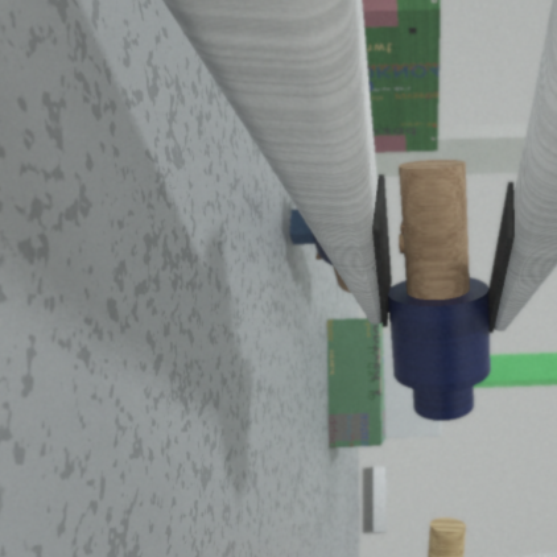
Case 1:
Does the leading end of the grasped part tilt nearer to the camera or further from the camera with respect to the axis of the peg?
Further

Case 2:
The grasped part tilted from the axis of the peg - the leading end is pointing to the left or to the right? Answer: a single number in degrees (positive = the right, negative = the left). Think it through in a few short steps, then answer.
Leading end at (443, 406)
50 mm back along its center line: (434, 217)
If it were straight, that would be at (457, 213)
The difference has a component of 21.0 px to the left
At about 4.05 px/mm, that's 21.0 / 4.05 = 5.2 mm
Its tail end leans asin(5.2 / 50) = 6° that way, so its leading end points to the right
So: +6

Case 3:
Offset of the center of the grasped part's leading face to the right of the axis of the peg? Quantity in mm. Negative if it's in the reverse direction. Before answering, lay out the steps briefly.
Leading end at (443, 406), peg at (448, 524)
Gap along the axis ≈ 31.8 mm
Pushed straight on, it lands at (435, 526)
Its miss has a component of 12.1 px to the left
Scale that way ≈ 3.8 px/mm
Offset = 12.1 / 3.8 = 3.2 mm
So: -3.2

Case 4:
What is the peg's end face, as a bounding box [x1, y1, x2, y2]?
[429, 517, 466, 532]

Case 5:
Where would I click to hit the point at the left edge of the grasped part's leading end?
(413, 407)

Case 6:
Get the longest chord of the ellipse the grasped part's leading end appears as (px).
61 px

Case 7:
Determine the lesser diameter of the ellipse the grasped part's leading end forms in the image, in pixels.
29 px

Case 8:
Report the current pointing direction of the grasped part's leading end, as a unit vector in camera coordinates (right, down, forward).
[0.05, 0.95, 0.30]
